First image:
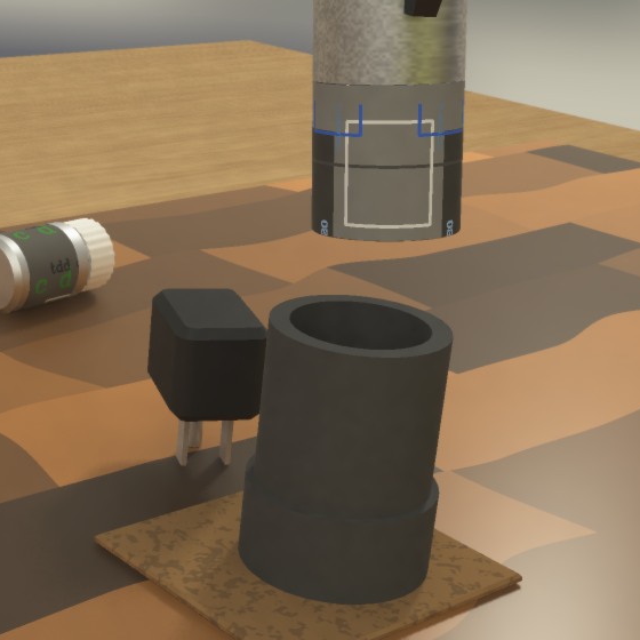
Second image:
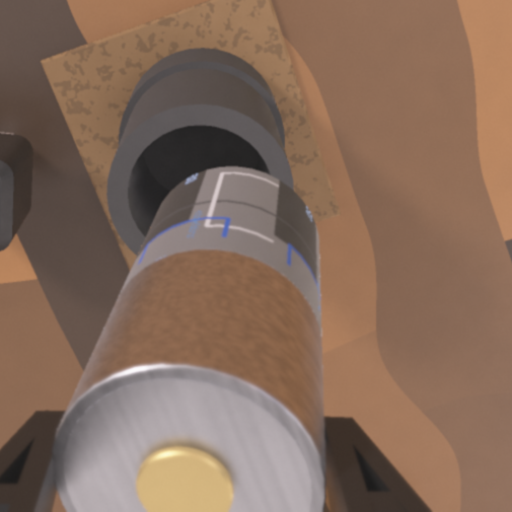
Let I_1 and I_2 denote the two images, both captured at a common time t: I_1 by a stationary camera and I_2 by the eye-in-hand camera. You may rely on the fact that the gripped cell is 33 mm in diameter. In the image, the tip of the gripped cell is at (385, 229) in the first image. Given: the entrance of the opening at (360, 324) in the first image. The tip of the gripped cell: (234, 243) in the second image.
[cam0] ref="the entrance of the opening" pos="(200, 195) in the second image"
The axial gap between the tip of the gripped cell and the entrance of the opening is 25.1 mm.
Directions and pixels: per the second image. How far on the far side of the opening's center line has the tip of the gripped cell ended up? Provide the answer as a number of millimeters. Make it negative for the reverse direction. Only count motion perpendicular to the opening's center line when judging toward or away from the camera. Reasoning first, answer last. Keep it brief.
The second image: tip at (234, 243), opening at (200, 195)
The first image: tip at (385, 229), opening at (360, 324)
Let g be the gap along the axis, d the offset away from the second image's camera, and s the offset to the right in the second image
s ≈ 7.0 mm
In the second image it looks 9.4 mm out along the axis: 0.36 g + 0.93 d - 0.05 s = 9.4
In the first image it looks 21.7 mm out along the axis: 0.95 g - 0.16 d - 0.28 s = 21.7
Solving: g = 25.0 mm, d = 0.8 mm
=> 0.8
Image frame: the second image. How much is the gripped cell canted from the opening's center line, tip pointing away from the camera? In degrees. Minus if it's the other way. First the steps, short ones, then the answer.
If it were straight, the gripped cell would be seen about 25° from end-on
It's seen about 28° from end-on
Its tail end leans 28 - 25 = 3° farther from the camera, so its tip points closer to the camera
=> -3
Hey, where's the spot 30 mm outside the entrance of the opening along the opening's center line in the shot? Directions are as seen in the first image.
(375, 200)
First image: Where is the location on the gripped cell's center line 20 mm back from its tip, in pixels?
(386, 140)
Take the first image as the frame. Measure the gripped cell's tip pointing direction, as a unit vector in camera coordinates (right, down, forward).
[0.02, 0.97, 0.23]
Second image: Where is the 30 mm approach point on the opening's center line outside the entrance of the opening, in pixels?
(198, 252)
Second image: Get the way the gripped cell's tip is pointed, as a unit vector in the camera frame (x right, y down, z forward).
[0.13, -0.32, 0.94]
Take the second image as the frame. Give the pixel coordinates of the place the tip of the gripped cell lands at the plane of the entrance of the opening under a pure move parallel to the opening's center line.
(230, 196)
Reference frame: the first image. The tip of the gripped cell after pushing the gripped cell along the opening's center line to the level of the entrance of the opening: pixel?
(372, 334)
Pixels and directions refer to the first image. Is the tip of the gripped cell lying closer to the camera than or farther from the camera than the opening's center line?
closer
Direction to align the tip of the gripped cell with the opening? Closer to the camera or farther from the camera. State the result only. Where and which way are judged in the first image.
farther
